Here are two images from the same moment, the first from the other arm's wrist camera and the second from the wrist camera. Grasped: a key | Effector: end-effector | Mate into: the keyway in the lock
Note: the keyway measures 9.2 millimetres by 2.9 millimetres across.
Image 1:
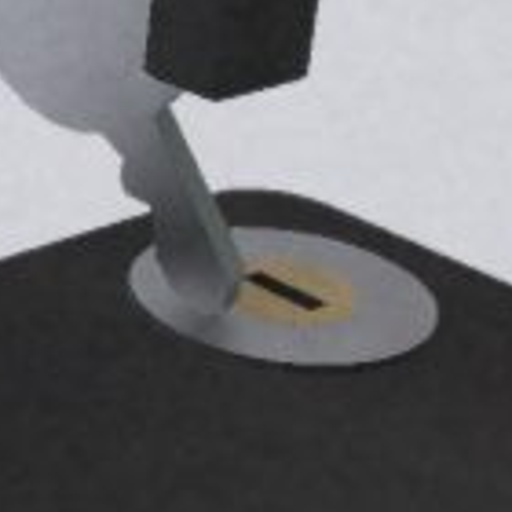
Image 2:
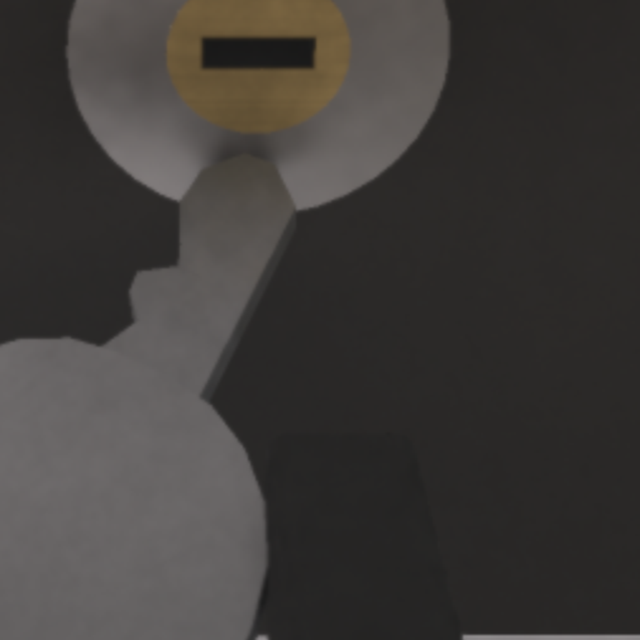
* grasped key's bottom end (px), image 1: [221, 308]
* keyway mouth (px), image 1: [284, 291]
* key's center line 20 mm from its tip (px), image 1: [131, 121]
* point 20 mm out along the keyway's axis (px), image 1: [312, 102]
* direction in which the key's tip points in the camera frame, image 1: [0.41, 0.90, 0.17]
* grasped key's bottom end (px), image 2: [260, 169]
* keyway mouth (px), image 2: [258, 52]
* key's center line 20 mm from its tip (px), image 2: [144, 379]
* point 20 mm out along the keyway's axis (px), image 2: [286, 214]
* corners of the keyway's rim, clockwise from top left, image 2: [201, 36], [316, 36], [314, 68], [201, 69]
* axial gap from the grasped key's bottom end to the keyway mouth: 1 mm
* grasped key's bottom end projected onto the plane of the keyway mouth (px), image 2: [258, 160]
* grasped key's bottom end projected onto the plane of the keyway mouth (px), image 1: [219, 318]

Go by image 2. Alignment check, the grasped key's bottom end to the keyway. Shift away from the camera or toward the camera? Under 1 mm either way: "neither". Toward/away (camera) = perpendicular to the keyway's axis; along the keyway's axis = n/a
toward

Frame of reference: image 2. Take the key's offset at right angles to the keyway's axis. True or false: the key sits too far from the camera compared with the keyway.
True

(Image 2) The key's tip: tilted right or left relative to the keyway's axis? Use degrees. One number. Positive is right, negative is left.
+31

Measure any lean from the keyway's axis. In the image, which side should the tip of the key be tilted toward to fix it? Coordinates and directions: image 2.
Left

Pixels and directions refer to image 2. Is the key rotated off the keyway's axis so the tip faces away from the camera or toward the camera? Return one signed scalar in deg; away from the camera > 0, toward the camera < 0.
-11

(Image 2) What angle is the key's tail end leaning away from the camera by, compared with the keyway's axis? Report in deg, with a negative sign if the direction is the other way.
+11

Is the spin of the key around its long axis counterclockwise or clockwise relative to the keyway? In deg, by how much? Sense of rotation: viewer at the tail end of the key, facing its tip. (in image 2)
0°
